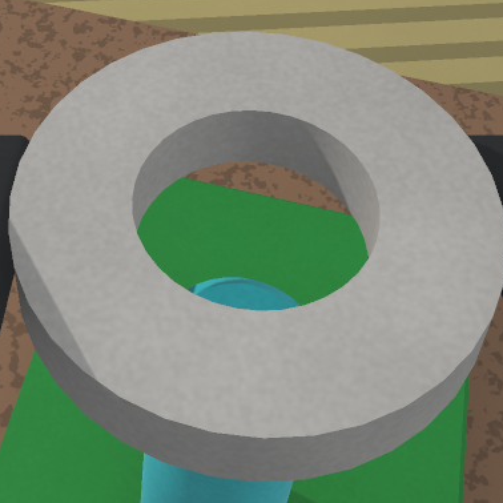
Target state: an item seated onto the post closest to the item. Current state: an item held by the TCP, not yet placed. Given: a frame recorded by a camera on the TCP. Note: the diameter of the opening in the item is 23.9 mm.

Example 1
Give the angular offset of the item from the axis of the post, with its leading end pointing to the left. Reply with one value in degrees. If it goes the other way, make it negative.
-2
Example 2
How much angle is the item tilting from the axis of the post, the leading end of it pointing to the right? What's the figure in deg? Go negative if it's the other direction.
2
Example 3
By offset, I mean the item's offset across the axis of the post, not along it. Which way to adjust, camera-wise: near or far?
Near.
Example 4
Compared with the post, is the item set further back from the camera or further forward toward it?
Further back
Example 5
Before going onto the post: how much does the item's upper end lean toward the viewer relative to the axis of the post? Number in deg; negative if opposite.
-1
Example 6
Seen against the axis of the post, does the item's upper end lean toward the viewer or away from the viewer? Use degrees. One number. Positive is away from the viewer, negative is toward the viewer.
1
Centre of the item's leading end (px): x=250, y=253
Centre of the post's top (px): x=239, y=343
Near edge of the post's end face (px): x=228, y=407
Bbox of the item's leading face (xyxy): [17, 83, 486, 482]
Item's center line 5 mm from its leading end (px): x=253, y=223
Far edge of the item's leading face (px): x=280, y=86
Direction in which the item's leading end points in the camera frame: [0.00, 0.72, 0.69]
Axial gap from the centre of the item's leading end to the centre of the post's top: 11 mm
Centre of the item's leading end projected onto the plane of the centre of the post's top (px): x=240, y=310
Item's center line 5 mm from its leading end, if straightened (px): x=255, y=224
